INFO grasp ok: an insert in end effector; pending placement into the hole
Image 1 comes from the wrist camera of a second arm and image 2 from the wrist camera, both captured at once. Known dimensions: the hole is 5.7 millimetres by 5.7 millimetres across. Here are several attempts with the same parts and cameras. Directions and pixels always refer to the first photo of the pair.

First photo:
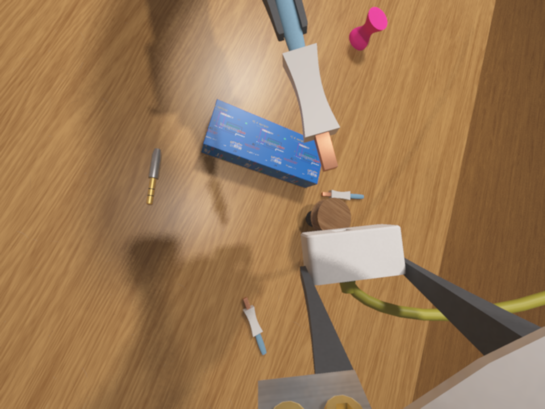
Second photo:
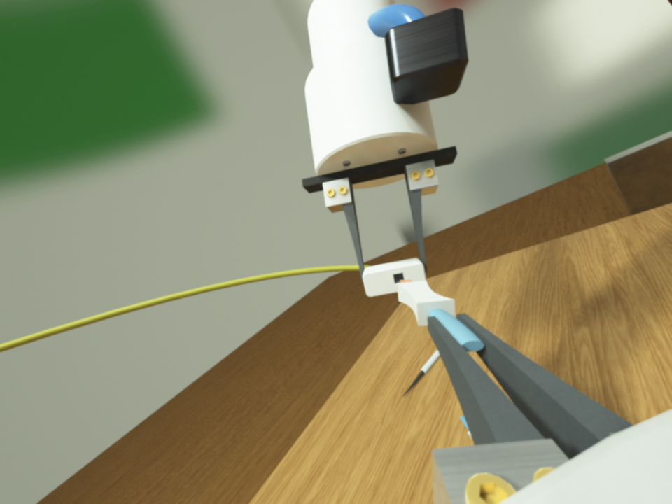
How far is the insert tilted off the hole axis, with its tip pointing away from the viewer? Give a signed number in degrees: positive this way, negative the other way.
3
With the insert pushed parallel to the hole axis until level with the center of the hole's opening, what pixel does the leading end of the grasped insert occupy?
(337,231)

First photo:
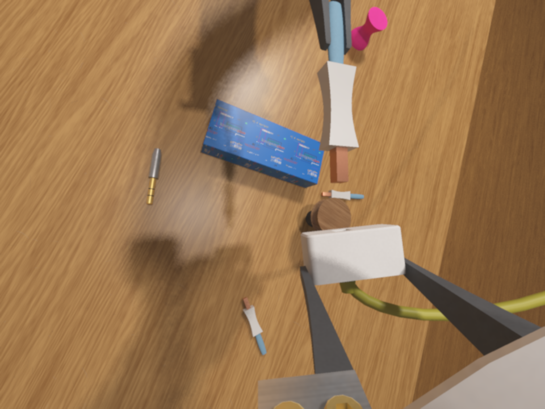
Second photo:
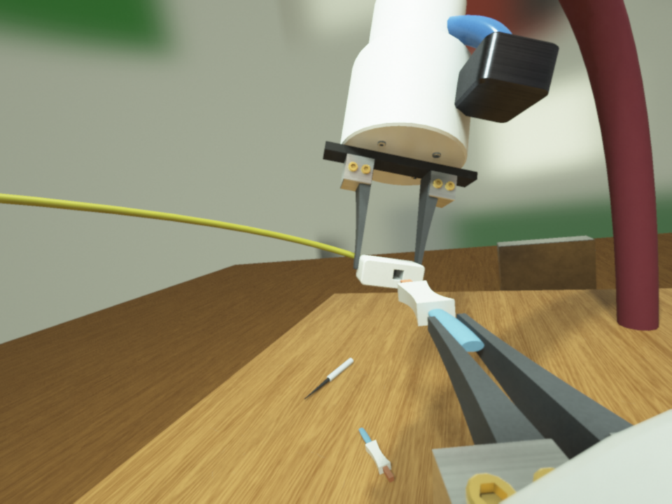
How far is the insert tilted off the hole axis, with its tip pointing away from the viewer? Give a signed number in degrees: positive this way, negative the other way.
-2
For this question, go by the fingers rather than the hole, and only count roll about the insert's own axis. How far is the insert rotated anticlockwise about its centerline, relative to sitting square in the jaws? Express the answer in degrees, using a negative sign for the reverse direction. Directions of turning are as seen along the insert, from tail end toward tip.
0
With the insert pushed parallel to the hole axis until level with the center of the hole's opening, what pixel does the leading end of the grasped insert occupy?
(344,229)

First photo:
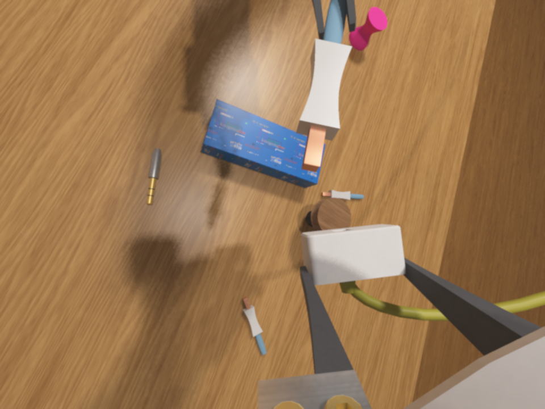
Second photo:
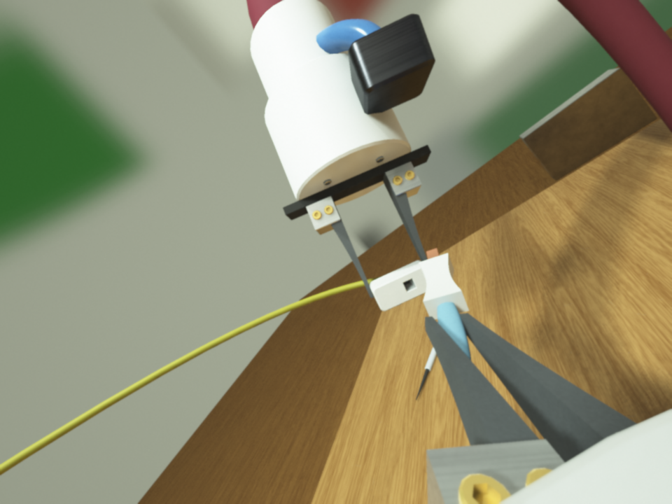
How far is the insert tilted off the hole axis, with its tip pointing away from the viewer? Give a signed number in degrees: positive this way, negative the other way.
-15
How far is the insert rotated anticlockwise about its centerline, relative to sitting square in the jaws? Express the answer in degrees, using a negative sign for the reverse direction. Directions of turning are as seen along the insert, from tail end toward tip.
20
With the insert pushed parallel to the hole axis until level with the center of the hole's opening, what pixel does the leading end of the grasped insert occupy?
(317,238)

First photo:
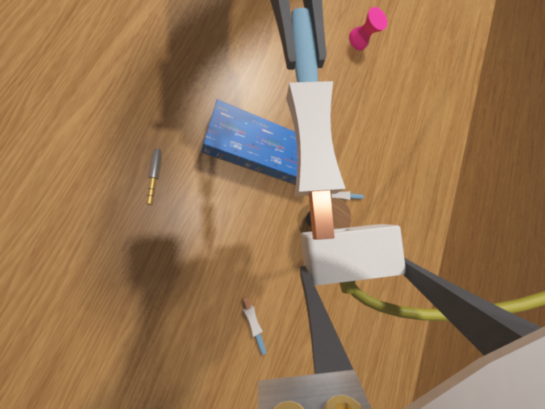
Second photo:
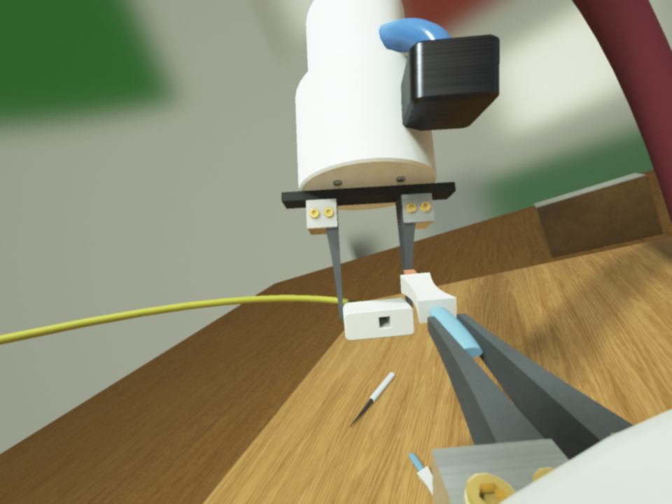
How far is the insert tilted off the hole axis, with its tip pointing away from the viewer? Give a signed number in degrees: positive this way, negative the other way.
-6
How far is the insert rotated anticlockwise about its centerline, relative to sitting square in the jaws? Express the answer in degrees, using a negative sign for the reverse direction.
0
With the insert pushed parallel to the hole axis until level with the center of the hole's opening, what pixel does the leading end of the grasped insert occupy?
(323,240)
